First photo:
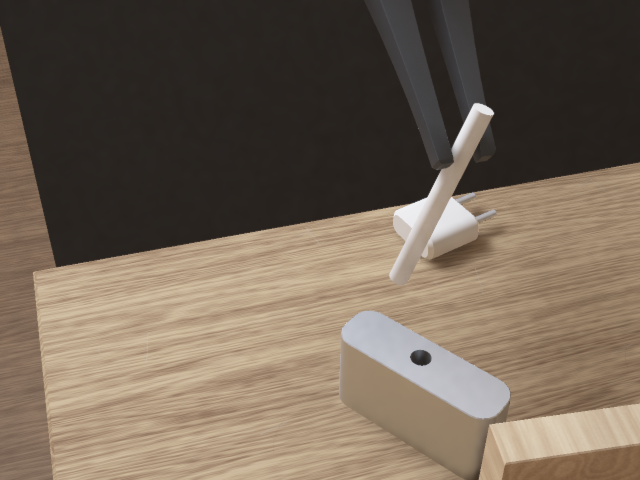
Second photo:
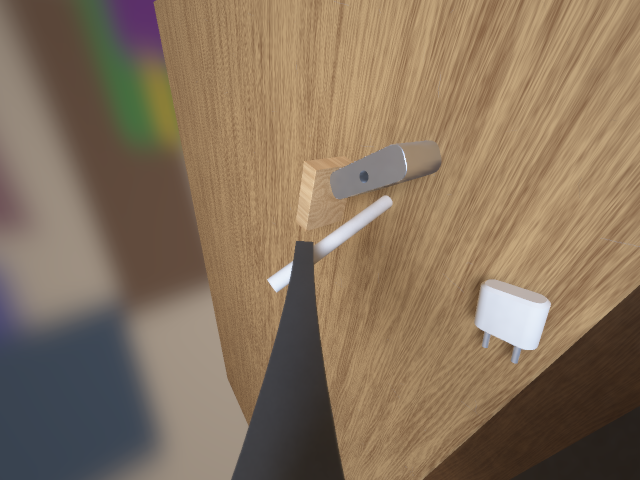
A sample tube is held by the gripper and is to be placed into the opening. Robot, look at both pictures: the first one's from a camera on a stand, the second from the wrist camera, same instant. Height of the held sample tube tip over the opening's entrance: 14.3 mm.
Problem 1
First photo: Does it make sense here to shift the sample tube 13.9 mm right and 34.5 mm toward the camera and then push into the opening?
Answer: No. Tilt the sample tube's tail end 18° left and 10° toward the camera, pivoting on its tip. Then make that move, and slide it straight in.

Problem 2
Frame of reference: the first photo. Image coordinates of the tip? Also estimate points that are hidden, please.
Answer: x=397, y=279

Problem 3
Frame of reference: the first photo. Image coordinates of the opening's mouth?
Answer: x=421, y=357

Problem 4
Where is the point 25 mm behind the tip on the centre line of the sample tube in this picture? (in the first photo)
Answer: x=418, y=237

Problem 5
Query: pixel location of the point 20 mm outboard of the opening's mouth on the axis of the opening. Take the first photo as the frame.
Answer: x=424, y=326

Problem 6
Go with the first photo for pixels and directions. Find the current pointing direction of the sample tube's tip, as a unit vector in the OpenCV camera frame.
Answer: [-0.34, 0.78, 0.52]

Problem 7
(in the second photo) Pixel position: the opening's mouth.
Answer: x=363, y=176

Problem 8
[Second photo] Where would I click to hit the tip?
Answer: x=387, y=200

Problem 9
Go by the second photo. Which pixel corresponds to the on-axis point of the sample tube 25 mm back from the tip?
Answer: x=361, y=220

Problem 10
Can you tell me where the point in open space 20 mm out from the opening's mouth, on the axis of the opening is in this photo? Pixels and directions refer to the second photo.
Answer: x=345, y=180

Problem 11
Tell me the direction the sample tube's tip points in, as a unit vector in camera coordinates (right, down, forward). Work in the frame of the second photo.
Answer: [0.77, -0.55, 0.32]

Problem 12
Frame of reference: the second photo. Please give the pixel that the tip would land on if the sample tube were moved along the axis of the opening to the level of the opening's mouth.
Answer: x=401, y=197

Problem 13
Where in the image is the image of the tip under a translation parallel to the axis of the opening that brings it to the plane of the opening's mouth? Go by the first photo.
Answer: x=396, y=301

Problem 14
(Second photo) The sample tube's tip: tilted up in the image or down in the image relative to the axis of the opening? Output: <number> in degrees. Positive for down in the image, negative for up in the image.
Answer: -18
